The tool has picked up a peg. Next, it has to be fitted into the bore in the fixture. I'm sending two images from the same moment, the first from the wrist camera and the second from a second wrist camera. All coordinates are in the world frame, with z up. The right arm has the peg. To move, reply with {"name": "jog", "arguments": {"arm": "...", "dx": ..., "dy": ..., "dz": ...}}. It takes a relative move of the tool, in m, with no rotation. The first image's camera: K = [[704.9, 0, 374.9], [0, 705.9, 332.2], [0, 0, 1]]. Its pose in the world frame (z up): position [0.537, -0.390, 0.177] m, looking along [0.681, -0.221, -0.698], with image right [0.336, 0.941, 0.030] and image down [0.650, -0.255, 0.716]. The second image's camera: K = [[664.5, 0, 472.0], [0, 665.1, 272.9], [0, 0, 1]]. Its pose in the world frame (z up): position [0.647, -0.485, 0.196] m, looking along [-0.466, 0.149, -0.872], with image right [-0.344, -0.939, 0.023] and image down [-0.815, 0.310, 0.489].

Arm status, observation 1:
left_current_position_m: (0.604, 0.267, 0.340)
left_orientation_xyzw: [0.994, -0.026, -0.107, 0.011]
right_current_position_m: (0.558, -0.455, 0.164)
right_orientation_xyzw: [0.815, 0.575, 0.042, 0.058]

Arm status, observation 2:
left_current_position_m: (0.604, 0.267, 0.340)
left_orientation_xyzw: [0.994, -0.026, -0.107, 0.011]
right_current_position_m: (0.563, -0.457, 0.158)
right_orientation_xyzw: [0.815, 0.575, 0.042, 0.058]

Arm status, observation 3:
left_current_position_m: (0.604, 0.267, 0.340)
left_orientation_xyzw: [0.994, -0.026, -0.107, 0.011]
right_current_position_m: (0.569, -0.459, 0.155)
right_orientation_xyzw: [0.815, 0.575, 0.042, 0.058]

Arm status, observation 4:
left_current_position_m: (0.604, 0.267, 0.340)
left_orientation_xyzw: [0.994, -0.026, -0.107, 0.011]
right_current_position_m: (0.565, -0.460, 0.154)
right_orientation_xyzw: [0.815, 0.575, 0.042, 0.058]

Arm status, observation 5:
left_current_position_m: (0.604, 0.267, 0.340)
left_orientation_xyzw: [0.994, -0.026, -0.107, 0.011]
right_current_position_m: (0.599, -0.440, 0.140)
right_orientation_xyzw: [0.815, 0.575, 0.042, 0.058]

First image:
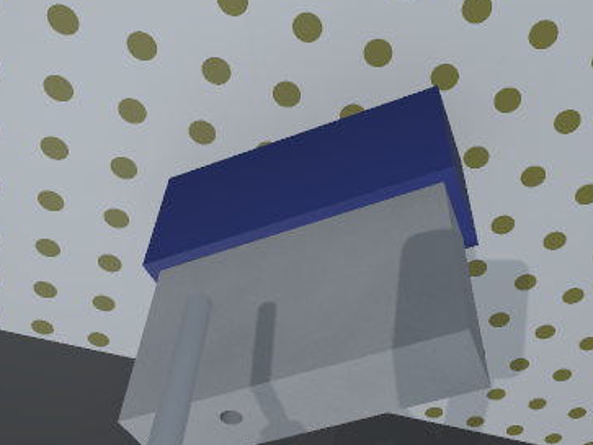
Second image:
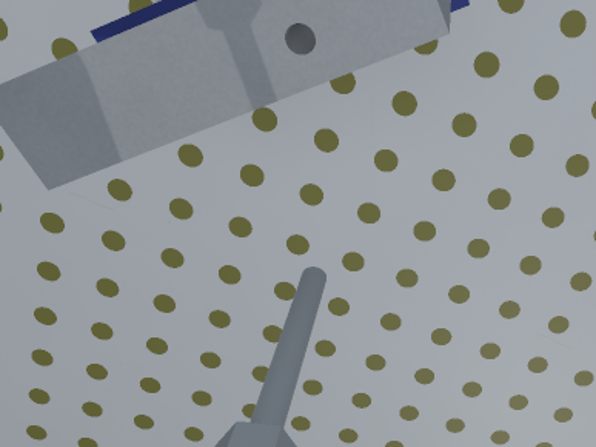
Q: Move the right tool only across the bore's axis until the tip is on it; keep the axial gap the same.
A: {"name": "jog", "arguments": {"arm": "right", "dx": 0.036, "dy": -0.014, "dz": 0.000}}
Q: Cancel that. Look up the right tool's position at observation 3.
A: (0.569, -0.459, 0.155)
